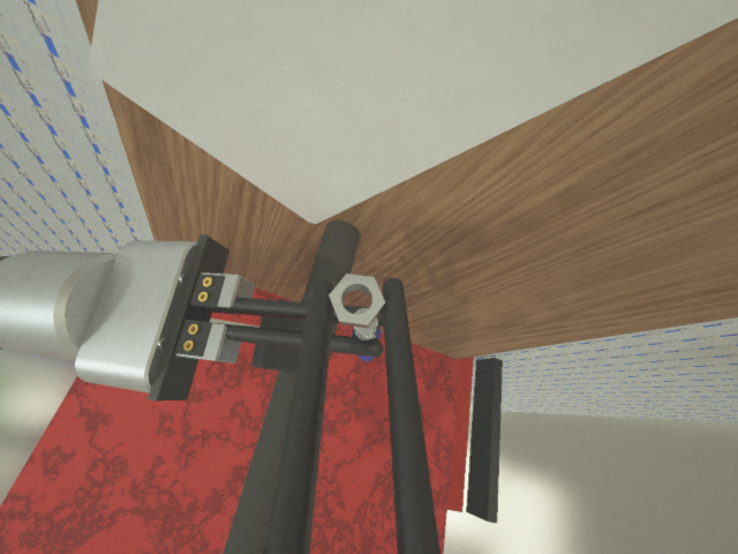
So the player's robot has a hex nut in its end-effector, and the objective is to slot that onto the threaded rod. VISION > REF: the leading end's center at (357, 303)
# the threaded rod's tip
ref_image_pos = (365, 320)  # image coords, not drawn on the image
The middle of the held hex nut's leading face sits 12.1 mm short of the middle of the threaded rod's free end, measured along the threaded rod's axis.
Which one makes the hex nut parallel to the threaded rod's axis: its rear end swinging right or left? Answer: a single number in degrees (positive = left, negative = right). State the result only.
0.1
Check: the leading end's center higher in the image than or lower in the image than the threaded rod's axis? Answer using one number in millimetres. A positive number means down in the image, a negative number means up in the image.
-3.5
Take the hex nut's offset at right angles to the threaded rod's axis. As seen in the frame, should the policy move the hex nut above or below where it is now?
Below
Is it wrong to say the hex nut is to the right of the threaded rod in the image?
Yes
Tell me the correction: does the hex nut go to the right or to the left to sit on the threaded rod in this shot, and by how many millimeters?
To the right, 2.4 millimeters
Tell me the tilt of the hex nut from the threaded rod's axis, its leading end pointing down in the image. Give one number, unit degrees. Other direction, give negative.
-2.0
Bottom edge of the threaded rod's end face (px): (365, 332)
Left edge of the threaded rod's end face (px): (352, 320)
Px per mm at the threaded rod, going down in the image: 2.6
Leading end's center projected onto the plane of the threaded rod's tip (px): (358, 311)
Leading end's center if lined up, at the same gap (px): (364, 313)
